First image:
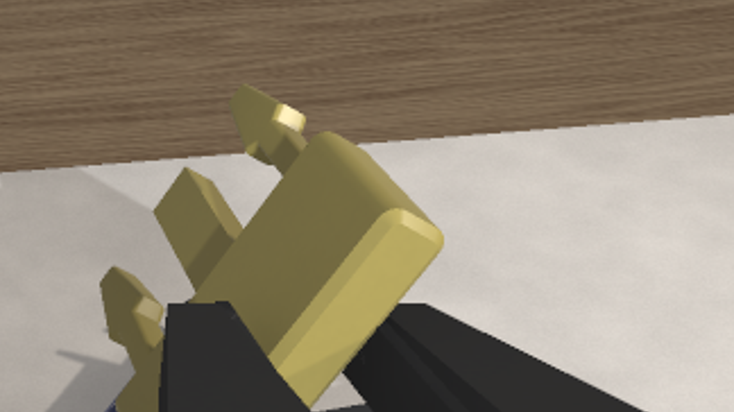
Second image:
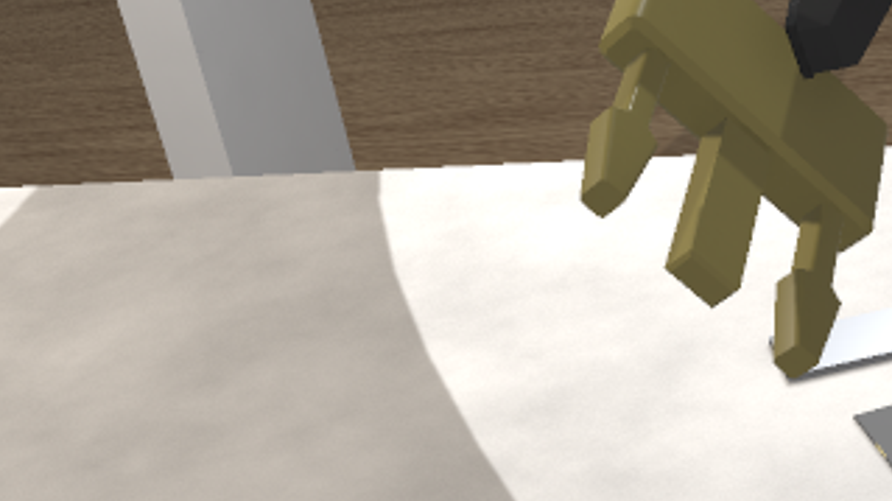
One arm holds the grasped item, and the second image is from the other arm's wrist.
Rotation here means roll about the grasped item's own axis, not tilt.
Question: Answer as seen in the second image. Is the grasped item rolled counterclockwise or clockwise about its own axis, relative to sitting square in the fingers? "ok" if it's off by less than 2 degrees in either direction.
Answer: Counterclockwise

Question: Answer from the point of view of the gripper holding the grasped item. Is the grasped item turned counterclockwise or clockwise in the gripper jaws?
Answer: Clockwise

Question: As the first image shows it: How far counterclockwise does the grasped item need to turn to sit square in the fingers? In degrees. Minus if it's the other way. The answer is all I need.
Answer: 29

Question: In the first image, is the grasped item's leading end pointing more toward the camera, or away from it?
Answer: Away

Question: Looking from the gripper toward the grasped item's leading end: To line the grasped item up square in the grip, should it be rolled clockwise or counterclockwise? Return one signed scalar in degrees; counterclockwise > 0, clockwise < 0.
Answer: 29
